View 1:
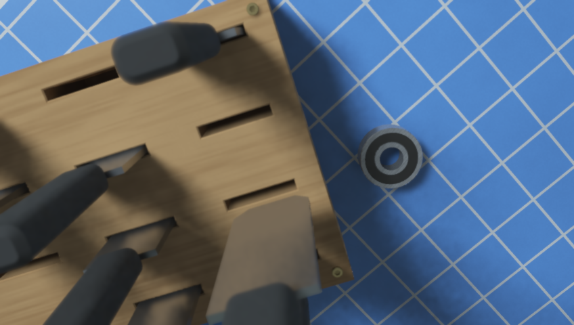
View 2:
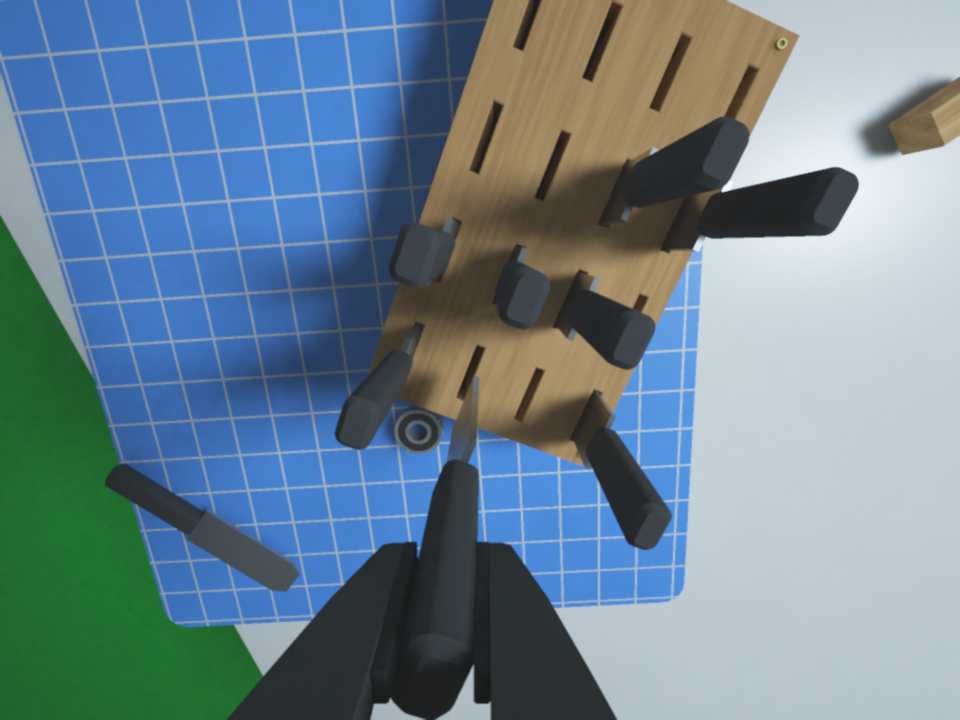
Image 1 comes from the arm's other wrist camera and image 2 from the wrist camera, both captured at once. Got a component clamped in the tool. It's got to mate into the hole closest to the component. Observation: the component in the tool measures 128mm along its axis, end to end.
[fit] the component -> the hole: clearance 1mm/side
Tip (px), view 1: (272, 203)
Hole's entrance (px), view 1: (260, 195)
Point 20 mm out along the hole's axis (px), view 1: (258, 213)
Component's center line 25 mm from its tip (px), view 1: (269, 229)
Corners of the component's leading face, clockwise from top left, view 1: (248, 209), (294, 195), (295, 198), (249, 212)
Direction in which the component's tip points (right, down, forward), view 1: [0.00, -0.25, 0.97]
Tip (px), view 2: (466, 397)
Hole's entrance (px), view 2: (469, 373)
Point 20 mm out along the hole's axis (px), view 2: (468, 387)
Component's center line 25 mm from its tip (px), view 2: (463, 419)
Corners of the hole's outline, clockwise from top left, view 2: (476, 344), (485, 348), (463, 401), (455, 398)
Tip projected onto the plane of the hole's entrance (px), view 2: (468, 384)
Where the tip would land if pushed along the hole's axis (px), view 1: (273, 188)

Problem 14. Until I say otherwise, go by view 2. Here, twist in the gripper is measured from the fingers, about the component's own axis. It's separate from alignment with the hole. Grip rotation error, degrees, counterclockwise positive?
-21°

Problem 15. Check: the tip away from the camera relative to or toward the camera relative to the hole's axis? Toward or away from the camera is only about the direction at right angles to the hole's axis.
Away

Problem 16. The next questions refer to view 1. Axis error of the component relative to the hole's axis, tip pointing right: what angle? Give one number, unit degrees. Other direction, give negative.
0

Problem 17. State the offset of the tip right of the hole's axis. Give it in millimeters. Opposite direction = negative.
+4
